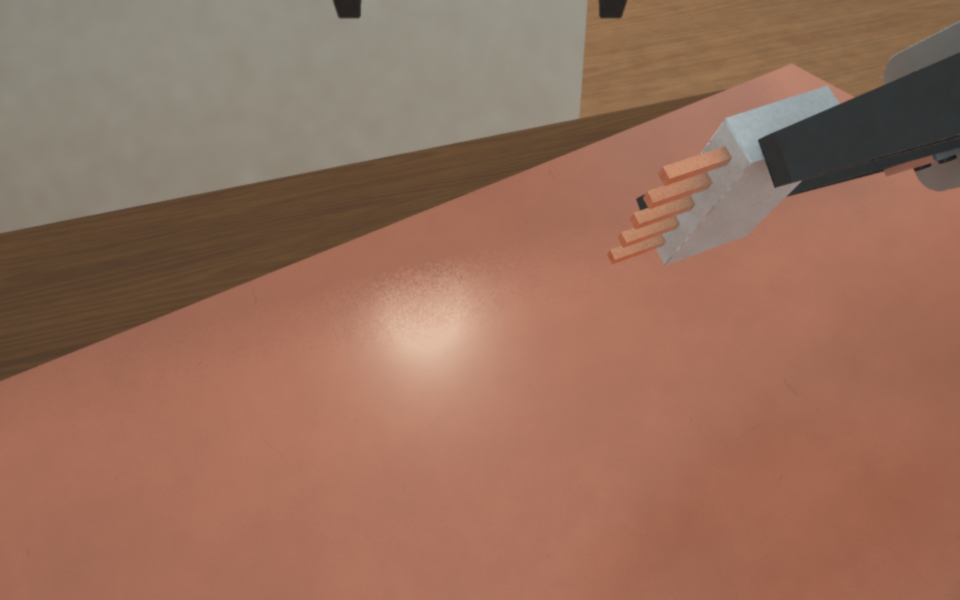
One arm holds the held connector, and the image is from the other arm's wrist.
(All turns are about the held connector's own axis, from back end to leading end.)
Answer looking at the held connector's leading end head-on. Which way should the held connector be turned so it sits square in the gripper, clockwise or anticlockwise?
Clockwise

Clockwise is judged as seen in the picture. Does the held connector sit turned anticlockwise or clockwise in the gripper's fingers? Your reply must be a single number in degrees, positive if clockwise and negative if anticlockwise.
-18

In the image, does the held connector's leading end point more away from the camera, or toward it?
Toward

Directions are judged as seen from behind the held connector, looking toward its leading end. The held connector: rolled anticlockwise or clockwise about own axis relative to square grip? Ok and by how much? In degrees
Clockwise, 18 degrees

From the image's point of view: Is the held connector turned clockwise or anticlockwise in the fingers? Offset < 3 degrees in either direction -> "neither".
Anticlockwise
